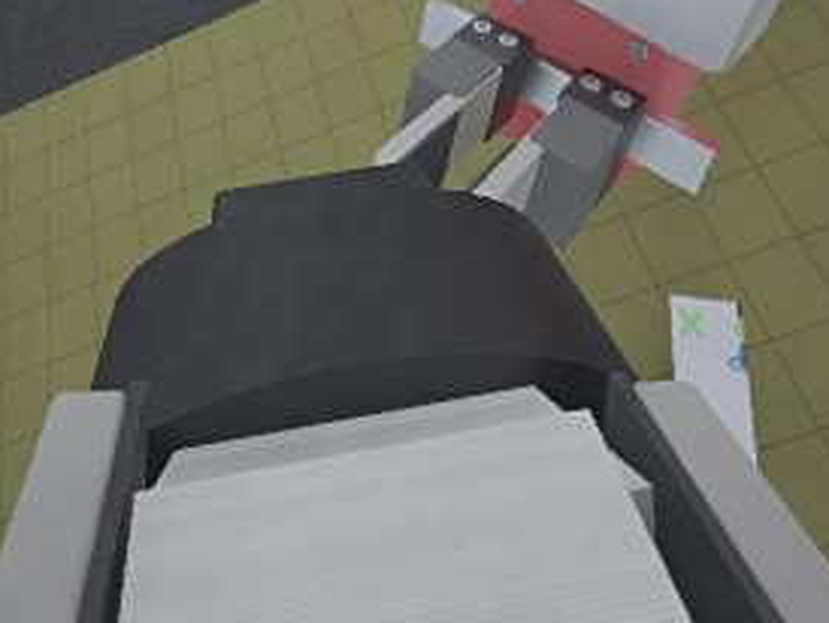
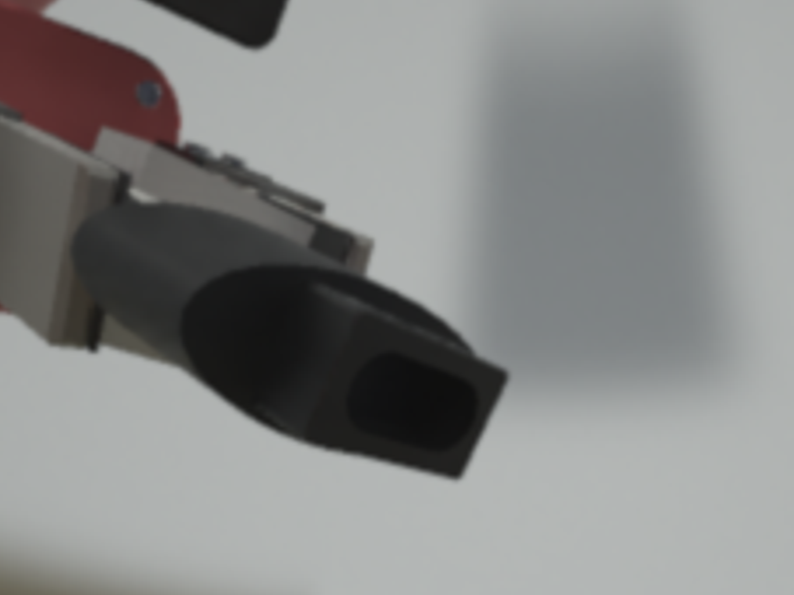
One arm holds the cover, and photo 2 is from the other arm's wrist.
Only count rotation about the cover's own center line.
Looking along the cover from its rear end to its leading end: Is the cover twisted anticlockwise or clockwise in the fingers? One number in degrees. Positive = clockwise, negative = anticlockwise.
-10

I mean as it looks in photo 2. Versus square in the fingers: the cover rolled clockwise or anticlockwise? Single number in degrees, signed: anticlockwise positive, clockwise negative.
-10

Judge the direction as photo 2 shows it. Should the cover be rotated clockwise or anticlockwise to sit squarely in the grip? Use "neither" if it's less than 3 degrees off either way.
anticlockwise

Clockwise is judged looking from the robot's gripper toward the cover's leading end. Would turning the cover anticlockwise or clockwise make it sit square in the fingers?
clockwise
